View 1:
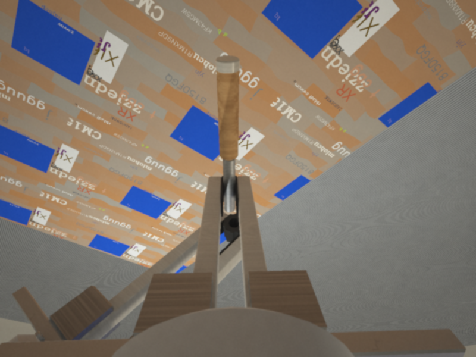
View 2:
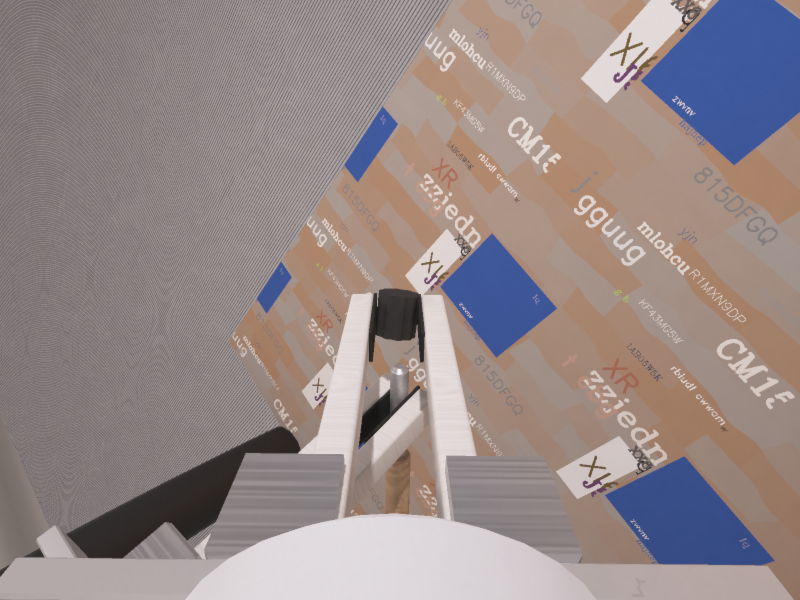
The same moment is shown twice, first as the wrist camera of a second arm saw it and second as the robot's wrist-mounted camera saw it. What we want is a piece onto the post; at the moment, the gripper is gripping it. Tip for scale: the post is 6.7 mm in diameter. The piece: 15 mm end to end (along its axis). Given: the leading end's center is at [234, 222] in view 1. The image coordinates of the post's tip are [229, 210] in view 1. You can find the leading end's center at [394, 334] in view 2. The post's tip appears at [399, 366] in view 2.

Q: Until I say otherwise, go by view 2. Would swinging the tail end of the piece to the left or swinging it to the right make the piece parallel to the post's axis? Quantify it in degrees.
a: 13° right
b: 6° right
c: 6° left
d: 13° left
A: c
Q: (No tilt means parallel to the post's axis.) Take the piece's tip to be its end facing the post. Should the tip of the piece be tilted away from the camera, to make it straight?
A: Yes
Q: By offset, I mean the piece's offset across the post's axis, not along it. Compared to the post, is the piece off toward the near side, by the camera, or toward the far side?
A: Toward the far side, 2 mm.
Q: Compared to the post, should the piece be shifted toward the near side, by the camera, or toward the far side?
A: Toward the near side, 2 mm.
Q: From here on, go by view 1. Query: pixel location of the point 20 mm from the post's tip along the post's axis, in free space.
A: [229, 232]
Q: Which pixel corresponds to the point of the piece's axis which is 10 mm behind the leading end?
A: [234, 230]
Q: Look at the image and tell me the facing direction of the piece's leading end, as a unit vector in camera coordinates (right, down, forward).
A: [-0.02, -0.65, -0.76]
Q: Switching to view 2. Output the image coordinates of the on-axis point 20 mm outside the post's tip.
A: [400, 314]
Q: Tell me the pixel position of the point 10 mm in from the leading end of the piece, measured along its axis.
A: [398, 306]
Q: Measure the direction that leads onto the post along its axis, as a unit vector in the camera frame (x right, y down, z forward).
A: [-0.02, 0.92, 0.39]
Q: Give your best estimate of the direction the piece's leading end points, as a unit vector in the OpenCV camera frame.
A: [-0.12, 0.97, 0.21]
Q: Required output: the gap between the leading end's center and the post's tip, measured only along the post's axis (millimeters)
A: 11
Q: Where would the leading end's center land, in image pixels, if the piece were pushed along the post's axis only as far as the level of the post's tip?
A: [394, 363]
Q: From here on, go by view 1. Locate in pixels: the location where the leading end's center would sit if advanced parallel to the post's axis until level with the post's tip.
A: [234, 209]
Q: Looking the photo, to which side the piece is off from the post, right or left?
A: Right
